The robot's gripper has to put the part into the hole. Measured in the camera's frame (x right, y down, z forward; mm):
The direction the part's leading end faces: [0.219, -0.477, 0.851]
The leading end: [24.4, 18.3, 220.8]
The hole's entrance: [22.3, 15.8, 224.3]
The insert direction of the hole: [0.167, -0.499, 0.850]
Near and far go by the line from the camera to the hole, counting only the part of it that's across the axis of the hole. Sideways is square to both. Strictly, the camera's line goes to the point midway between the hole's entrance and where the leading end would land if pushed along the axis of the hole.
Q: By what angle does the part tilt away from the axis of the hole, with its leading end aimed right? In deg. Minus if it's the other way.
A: 3

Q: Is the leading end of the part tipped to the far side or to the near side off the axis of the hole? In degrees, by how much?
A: far side, 1°

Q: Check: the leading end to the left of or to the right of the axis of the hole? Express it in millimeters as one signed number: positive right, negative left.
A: 3

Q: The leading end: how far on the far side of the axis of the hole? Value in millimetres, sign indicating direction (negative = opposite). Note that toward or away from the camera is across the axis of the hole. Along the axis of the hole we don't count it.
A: 0
